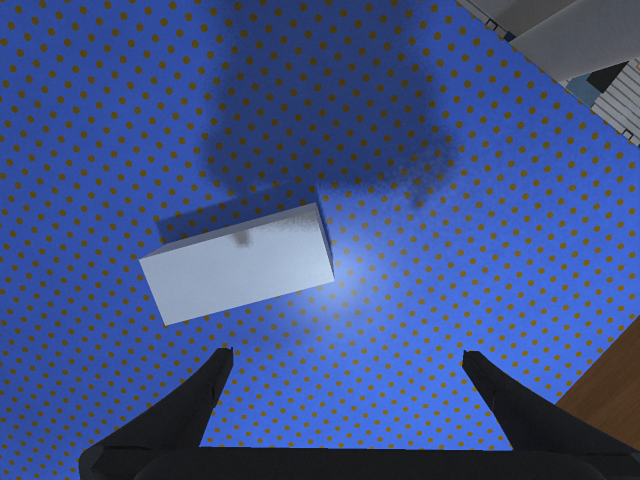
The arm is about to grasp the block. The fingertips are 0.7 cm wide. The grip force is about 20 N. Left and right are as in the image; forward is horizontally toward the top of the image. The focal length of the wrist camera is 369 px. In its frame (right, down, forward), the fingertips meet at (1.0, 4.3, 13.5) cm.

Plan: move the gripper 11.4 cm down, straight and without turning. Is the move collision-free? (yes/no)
no
